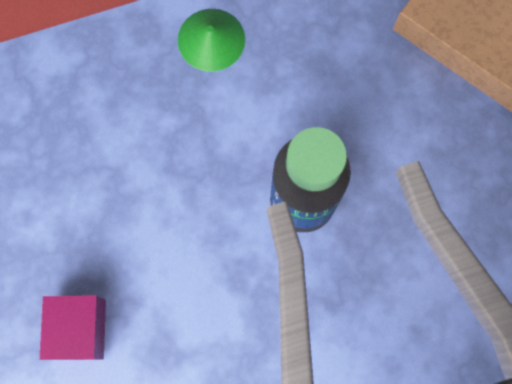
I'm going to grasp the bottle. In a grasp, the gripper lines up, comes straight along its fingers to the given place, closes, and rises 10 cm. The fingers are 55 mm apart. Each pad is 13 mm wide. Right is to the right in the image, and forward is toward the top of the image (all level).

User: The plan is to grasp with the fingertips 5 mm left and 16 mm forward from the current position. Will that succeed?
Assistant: Yes
